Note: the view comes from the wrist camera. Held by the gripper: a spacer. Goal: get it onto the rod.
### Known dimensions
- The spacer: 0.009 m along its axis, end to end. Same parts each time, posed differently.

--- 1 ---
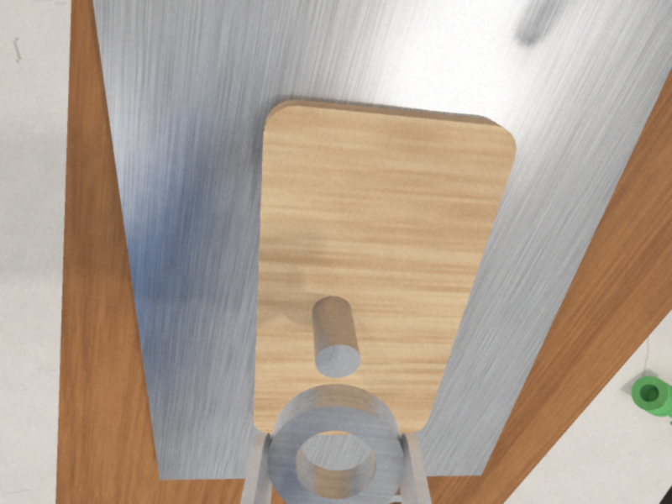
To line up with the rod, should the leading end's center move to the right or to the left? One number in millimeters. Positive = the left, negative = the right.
-2.7

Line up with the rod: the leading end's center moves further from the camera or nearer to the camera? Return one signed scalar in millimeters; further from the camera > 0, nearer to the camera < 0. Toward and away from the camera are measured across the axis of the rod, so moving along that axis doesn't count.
+4.7
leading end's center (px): (336, 439)

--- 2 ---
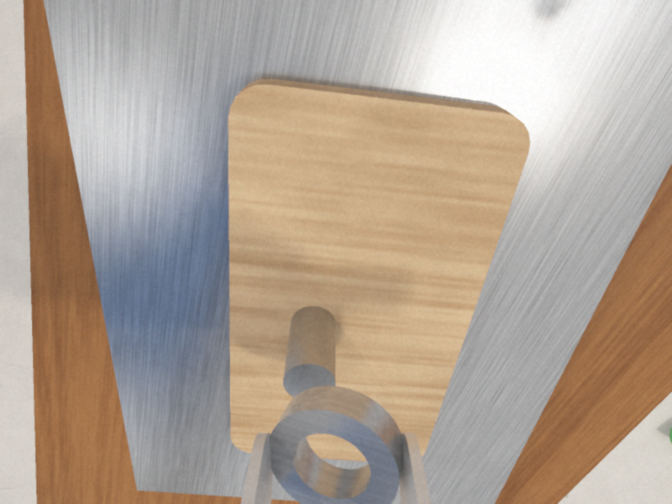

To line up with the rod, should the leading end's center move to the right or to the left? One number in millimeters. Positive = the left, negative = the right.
+8.2

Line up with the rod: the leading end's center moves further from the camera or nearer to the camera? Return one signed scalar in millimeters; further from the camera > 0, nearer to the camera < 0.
-3.4
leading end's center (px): (341, 438)

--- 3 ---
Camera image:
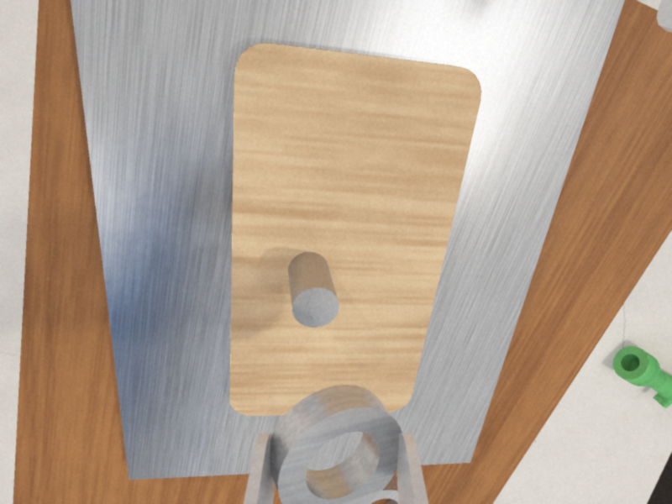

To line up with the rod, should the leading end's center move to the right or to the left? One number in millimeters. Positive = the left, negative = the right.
-2.5

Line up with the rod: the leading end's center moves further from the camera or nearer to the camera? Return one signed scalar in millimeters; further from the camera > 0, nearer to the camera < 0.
-14.5
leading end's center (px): (329, 439)

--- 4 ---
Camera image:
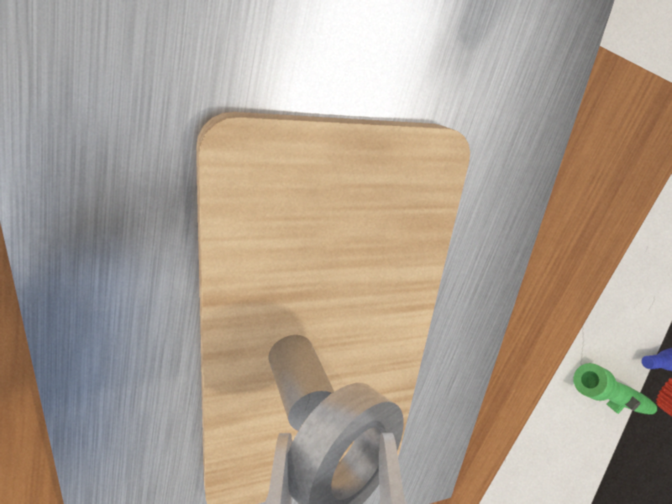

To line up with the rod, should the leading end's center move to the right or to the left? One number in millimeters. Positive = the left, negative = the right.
+1.8

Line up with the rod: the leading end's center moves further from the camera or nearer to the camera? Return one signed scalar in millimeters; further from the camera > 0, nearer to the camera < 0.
+0.4
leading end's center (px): (334, 439)

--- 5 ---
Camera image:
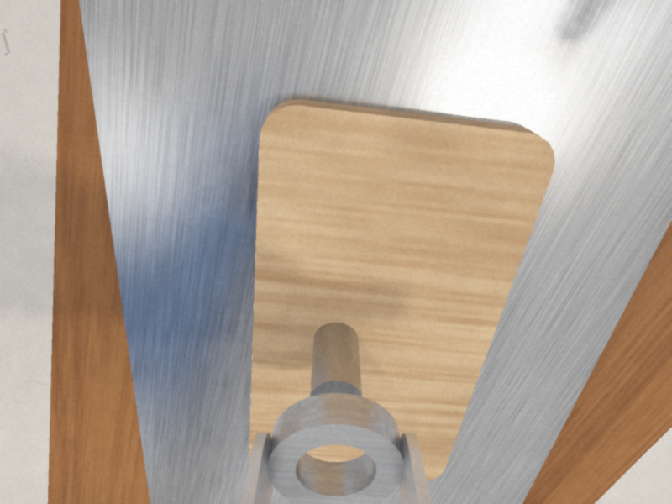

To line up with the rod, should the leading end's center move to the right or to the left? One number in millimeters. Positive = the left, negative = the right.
0.0

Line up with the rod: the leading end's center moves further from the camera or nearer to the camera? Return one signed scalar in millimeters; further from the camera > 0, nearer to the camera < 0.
0.0
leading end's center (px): (336, 437)
